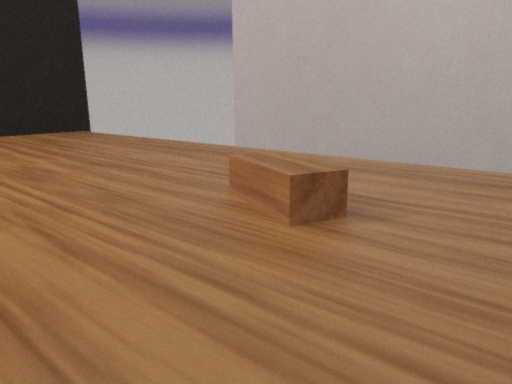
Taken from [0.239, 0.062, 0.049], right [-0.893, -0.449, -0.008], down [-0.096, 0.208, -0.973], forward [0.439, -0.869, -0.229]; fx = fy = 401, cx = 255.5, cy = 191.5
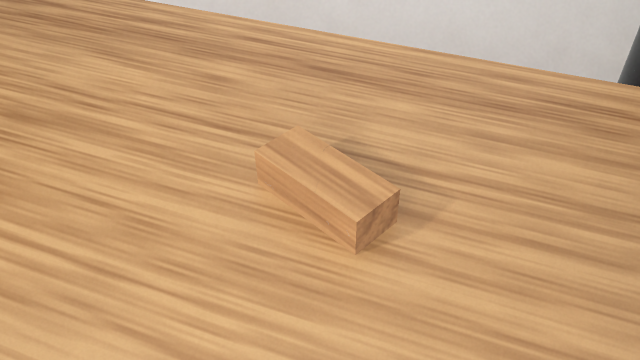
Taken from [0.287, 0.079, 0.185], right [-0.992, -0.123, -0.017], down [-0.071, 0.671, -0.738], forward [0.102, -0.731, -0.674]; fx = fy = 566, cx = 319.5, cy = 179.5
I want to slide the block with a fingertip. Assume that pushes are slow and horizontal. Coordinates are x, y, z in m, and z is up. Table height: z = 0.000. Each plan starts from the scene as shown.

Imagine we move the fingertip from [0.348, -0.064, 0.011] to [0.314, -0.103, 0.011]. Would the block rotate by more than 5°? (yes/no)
no

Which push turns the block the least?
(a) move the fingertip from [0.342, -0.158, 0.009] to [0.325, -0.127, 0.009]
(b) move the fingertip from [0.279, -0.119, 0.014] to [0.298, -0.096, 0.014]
(a)

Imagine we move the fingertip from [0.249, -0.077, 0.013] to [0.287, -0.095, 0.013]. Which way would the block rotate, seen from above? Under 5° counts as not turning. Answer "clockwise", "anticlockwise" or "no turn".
no turn
